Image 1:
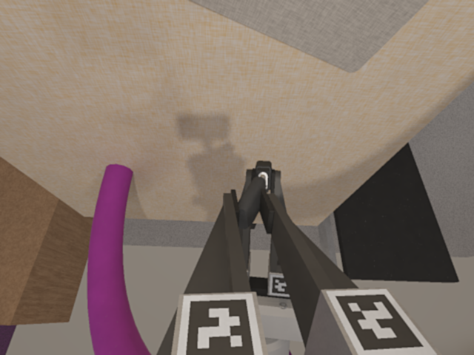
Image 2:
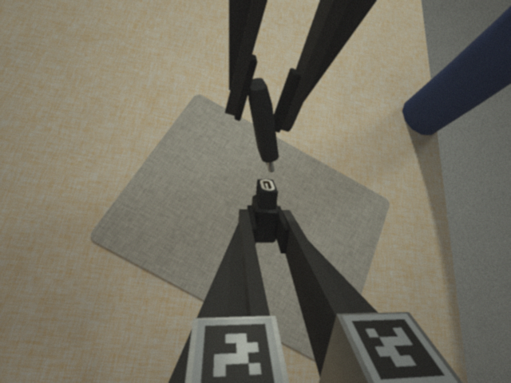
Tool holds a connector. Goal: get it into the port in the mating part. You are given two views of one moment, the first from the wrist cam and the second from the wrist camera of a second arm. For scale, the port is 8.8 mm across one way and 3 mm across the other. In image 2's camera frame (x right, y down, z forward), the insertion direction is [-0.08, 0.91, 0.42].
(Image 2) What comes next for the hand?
Tilt the connector's rear end 12° right and 18° away from the camera, pivoting on its tip. Roll it 4° clockwise, as seen from its rear end. Shift the connector 2.2 mm toward the camera. Then guide it straight in.

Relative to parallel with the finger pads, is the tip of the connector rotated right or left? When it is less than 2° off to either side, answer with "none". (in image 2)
right

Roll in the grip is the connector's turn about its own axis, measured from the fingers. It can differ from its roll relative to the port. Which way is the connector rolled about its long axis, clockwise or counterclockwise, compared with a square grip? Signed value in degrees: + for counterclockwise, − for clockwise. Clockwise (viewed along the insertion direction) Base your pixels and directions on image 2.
11
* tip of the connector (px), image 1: (264, 181)
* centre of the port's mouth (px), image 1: (262, 181)
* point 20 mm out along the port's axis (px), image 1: (261, 192)
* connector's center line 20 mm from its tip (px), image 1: (252, 201)
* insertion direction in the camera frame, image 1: [0.12, -0.25, 0.96]
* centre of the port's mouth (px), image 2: (267, 184)
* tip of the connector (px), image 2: (270, 167)
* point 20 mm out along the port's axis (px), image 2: (272, 137)
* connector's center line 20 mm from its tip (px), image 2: (263, 123)
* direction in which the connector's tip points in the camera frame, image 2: [0.16, 0.74, 0.66]
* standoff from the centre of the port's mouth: 7.1 mm
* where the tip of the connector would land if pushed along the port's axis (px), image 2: (268, 182)
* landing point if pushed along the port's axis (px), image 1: (264, 178)

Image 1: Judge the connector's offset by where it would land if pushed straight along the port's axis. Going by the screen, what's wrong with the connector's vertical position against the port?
It's high
